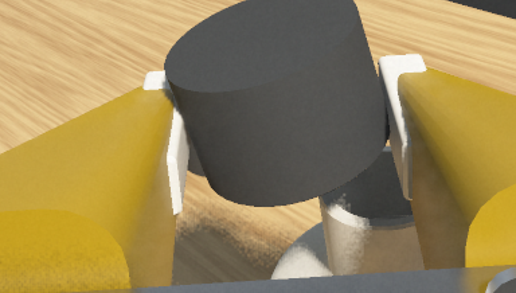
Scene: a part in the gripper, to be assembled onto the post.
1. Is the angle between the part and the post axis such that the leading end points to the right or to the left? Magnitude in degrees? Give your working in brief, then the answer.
Leading end at [297, 144]
10 mm back along its center line: [275, 81]
If it were straight, that would be at [286, 79]
The difference has a component of 11.5 px to the left
At about 7.76 px/mm, that's 11.5 / 7.76 = 1.5 mm
Its upper end leans asin(1.5 / 10) = 9° that way, so its leading end points to the right
Answer: right, 9°
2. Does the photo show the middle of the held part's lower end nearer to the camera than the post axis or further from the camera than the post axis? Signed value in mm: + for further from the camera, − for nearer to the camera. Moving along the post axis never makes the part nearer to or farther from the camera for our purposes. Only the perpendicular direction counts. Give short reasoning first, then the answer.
Leading end at [297, 144], post at [386, 183]
Gap along the axis ≈ 11.3 mm
Pushed straight on, it lands at [308, 214]
Its miss has a component of 21.4 px nearer to the camera
Scale that way ≈ 4.4 px/mm
Offset = 21.4 / 4.4 = 4.9 mm
Answer: -4.9
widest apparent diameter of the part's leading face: 192 px
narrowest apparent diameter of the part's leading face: 104 px
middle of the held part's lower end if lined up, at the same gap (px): [378, 114]
